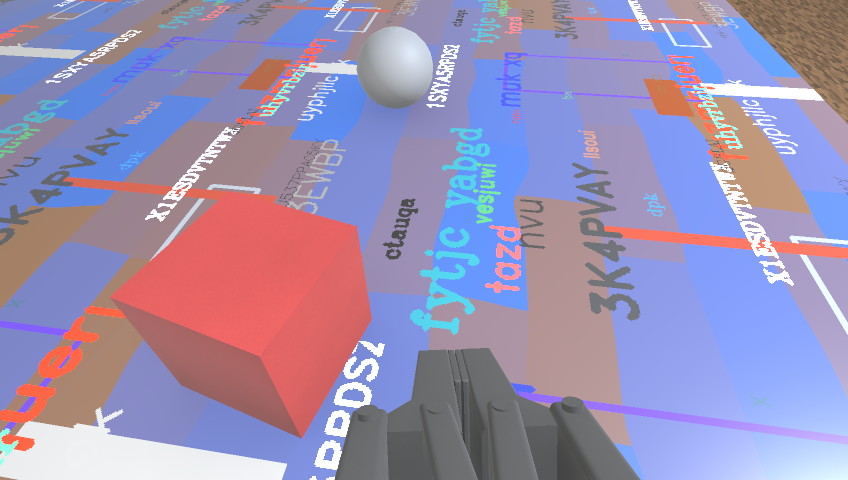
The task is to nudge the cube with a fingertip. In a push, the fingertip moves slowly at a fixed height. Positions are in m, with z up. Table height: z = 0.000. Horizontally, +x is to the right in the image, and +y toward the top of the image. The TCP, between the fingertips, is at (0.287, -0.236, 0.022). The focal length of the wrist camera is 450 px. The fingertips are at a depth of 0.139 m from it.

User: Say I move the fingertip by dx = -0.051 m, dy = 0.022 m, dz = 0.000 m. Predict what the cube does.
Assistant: It slides along with almost no turn.

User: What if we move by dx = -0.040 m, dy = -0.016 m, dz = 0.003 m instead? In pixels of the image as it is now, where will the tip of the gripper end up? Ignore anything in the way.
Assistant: (314, 432)
